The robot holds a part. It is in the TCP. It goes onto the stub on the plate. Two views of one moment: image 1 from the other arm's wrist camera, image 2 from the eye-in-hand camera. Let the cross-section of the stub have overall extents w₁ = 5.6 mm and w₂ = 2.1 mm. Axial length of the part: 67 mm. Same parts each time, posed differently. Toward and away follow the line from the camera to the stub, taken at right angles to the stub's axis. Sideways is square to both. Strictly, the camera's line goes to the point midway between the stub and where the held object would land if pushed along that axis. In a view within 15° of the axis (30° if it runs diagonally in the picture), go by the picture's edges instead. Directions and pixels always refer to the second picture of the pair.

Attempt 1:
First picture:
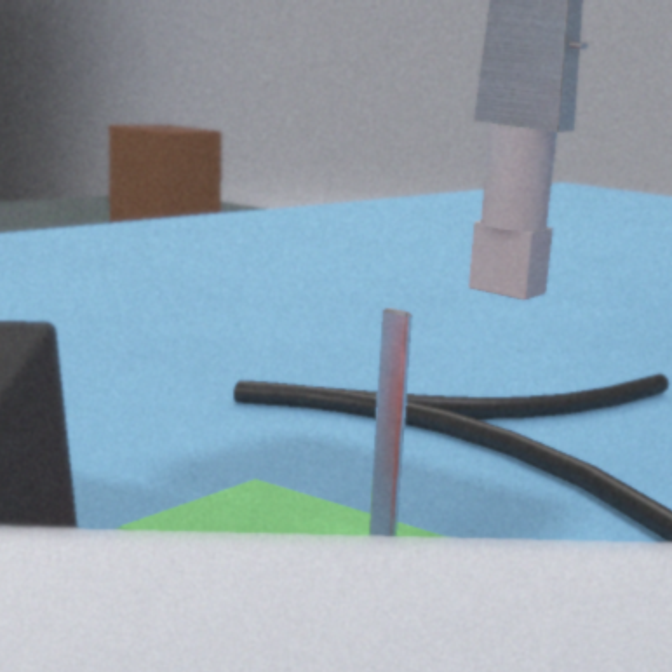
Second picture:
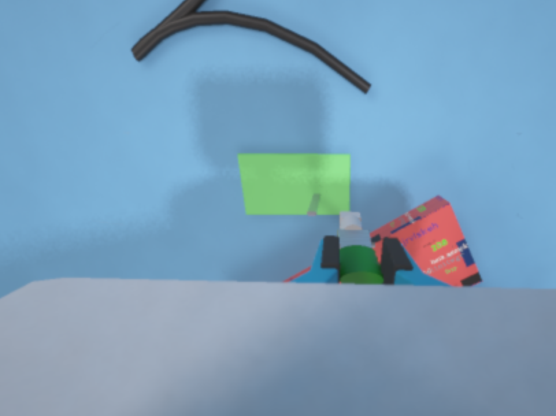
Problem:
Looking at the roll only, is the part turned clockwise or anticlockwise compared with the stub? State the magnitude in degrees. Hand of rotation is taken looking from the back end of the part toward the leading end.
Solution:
clockwise, 1.5°

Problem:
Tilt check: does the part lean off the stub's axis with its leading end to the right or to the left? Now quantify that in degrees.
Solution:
left, 1.6°

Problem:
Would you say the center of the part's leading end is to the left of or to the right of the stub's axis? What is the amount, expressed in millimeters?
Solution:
right, 21 mm

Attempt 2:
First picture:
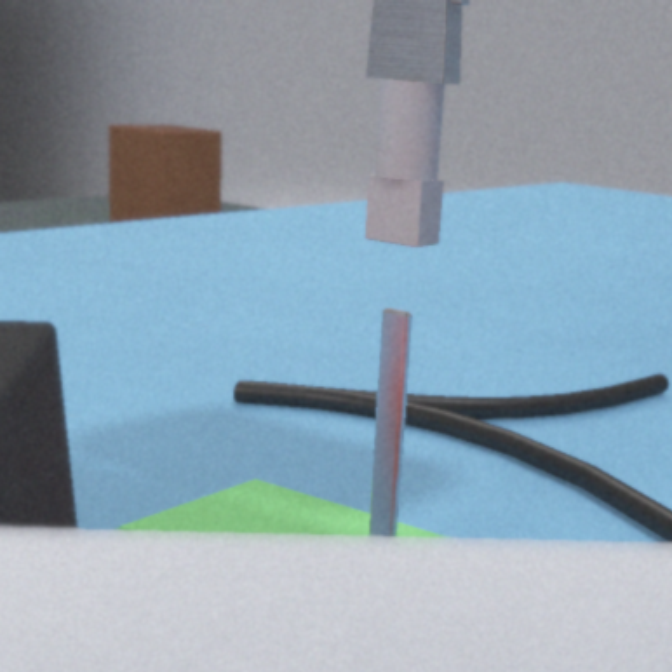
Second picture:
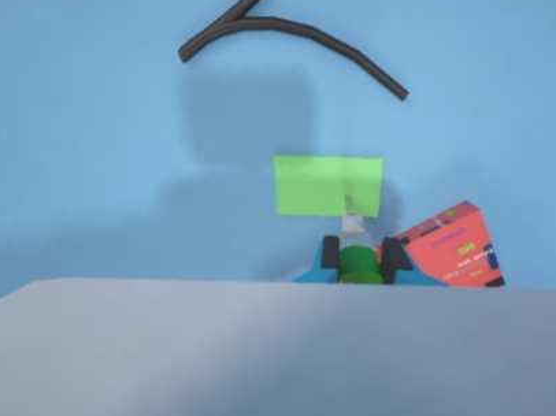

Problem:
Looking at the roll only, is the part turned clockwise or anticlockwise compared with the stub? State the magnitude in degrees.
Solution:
0.0°

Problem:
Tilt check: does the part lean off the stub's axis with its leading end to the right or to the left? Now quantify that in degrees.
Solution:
0.0°

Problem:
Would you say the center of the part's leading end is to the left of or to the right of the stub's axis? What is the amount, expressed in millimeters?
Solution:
0 mm

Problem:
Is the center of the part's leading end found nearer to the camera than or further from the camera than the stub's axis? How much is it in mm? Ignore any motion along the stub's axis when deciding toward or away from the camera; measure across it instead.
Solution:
0 mm

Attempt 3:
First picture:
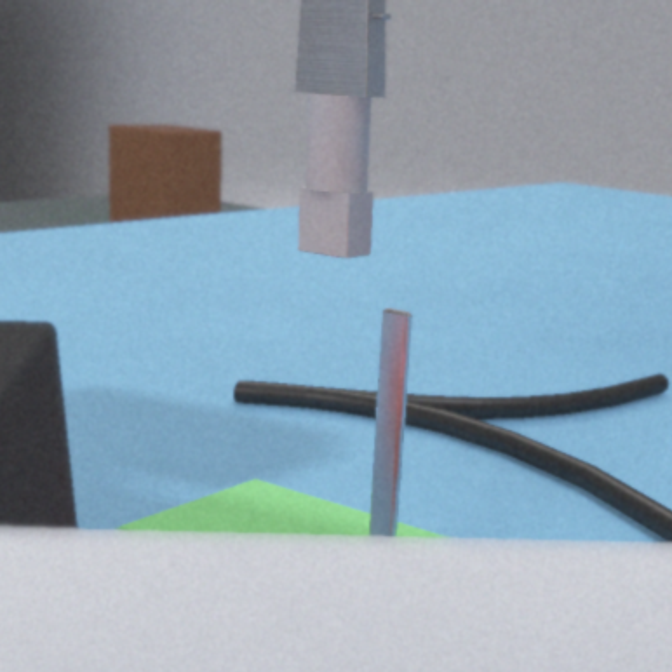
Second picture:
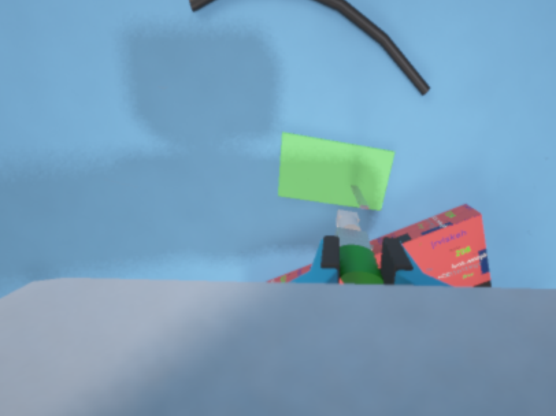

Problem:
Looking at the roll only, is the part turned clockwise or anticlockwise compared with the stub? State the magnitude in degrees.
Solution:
clockwise, 1.6°

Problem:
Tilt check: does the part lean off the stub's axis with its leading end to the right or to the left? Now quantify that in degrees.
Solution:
right, 0.9°

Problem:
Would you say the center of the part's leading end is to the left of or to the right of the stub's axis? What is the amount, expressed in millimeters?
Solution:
left, 11 mm

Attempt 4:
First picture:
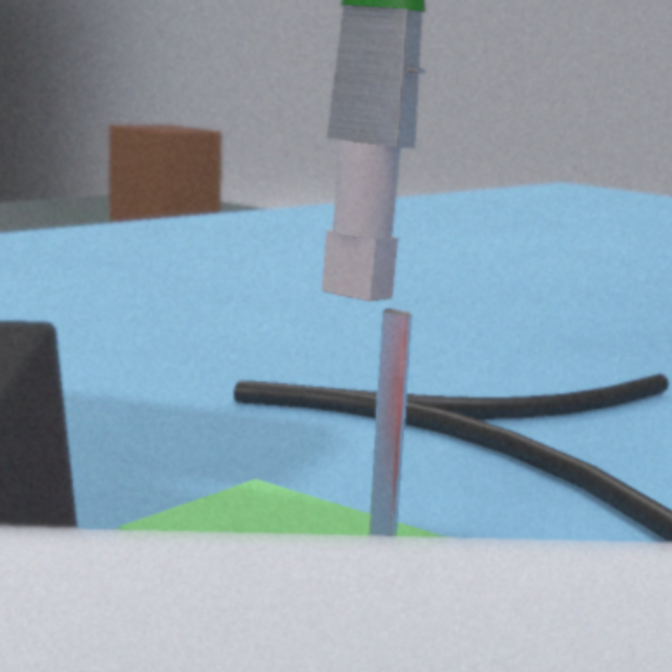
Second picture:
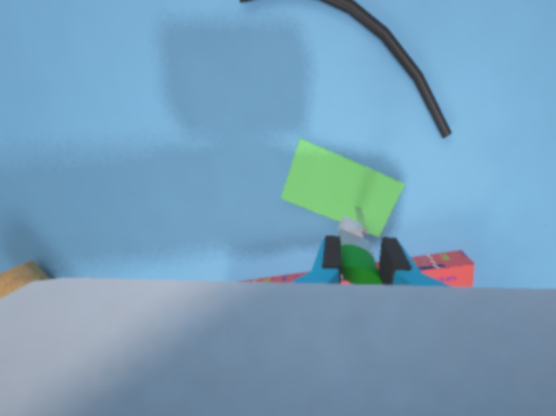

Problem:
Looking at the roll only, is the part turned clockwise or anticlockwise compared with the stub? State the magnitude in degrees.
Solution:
clockwise, 1.7°

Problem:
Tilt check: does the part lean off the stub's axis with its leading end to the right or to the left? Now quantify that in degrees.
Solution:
left, 1.9°

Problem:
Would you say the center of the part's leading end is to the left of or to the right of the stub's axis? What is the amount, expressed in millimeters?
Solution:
left, 7 mm

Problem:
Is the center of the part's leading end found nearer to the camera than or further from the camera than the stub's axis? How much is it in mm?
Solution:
nearer, 5 mm

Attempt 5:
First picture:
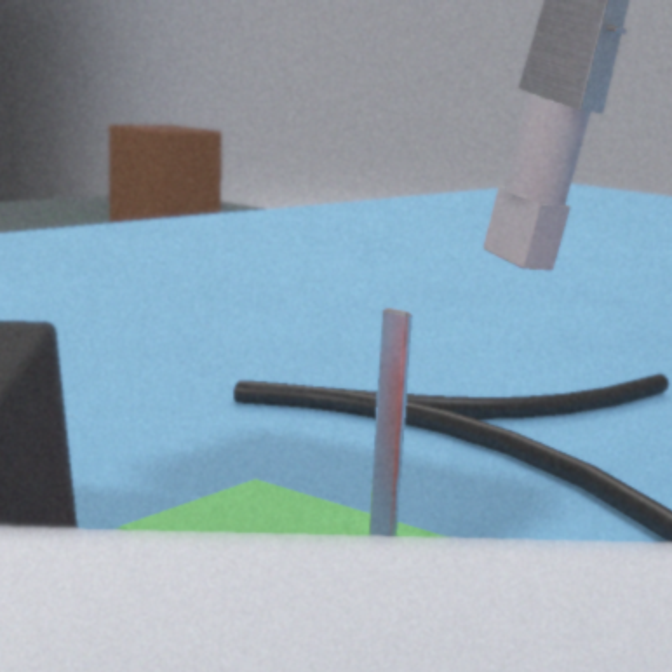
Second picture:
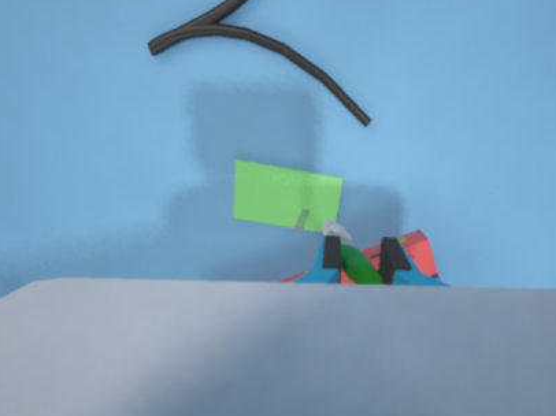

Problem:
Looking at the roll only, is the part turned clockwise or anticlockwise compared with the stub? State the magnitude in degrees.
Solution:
clockwise, 19.8°

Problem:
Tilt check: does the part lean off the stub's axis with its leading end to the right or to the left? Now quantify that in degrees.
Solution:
left, 9.8°

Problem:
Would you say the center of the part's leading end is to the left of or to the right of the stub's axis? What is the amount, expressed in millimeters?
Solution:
right, 19 mm

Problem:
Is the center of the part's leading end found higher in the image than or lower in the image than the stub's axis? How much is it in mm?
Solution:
higher, 3 mm

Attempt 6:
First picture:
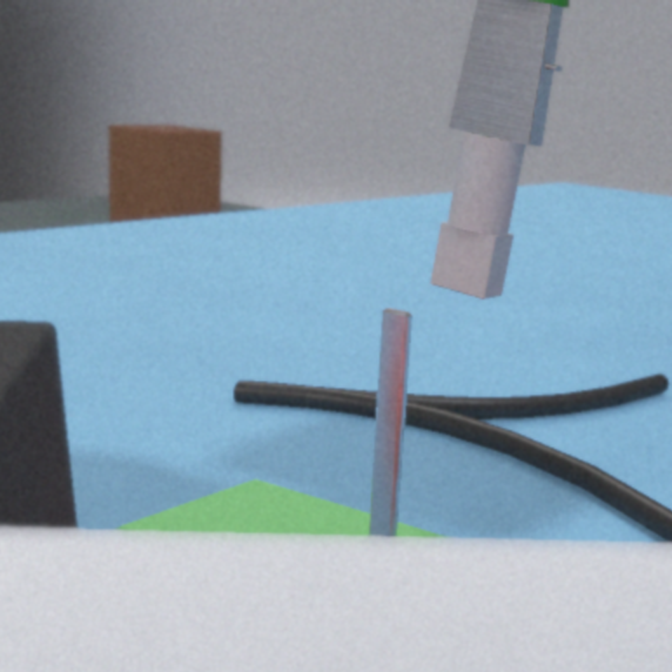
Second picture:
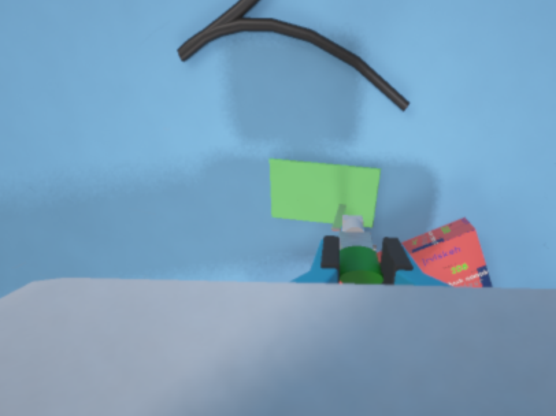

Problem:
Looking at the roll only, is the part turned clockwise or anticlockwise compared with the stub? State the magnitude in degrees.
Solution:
anticlockwise, 2.7°

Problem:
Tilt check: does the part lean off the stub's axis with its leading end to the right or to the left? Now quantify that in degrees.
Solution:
left, 4.9°

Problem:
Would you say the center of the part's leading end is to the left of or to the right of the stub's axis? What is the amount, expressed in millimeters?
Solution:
right, 8 mm

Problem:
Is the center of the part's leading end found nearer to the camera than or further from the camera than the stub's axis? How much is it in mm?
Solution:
nearer, 8 mm
